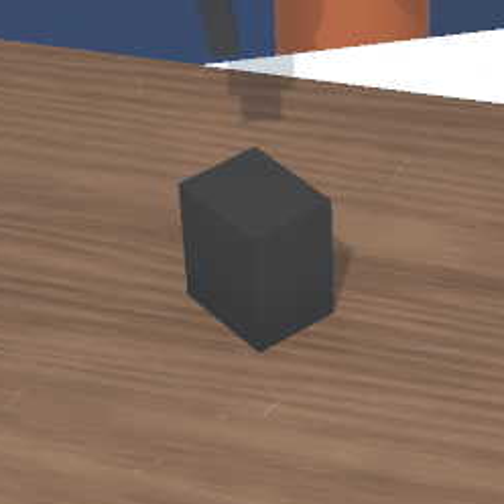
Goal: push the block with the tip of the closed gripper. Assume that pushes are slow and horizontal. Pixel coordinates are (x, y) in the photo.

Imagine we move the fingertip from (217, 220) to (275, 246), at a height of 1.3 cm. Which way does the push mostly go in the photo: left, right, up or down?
right

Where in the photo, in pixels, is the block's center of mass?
(257, 249)

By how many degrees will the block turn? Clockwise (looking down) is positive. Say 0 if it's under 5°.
25
